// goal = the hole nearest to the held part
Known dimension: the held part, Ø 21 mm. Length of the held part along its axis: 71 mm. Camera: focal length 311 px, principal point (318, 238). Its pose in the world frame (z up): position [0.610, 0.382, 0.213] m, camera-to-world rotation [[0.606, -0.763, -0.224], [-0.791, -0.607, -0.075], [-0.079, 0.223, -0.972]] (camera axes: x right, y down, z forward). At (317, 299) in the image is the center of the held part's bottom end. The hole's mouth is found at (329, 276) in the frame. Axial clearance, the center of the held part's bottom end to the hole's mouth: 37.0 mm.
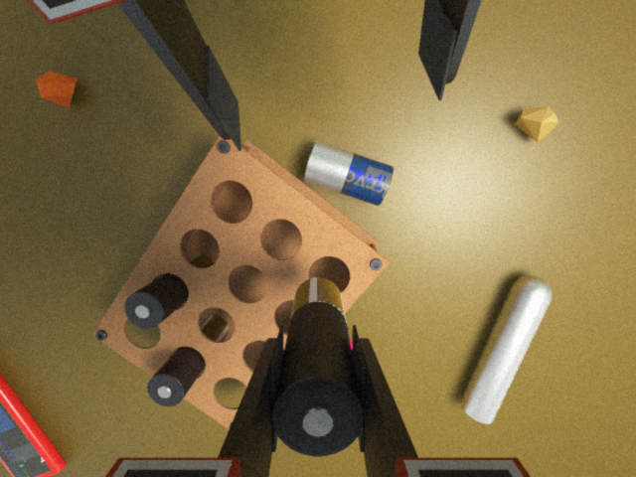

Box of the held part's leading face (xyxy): [294, 277, 341, 321]
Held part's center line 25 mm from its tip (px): (317, 325)
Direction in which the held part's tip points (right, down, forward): [0.00, -0.20, 0.98]
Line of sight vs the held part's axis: 22 degrees
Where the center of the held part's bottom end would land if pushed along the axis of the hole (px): (323, 272)

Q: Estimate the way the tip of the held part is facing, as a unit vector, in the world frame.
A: [-0.07, 0.04, -1.00]

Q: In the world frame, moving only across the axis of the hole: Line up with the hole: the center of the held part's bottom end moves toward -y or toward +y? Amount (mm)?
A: 4.2 mm -y

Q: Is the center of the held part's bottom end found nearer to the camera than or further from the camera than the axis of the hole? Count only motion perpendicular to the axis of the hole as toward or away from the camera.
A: Nearer

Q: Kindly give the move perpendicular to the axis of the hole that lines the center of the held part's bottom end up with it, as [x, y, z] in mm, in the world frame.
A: [0.2, -4.2, 0.0]

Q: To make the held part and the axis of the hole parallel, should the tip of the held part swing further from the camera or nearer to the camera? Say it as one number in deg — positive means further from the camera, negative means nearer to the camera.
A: -2

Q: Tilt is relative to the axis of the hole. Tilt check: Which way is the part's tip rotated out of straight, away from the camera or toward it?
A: The tip is rotated 2° away from the camera.

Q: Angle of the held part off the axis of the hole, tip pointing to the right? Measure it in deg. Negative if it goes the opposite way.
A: -4

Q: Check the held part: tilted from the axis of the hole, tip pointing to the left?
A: Yes

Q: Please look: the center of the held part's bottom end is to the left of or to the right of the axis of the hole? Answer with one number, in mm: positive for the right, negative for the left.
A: -3.7

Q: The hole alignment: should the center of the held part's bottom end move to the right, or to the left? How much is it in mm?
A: 3.7 mm right
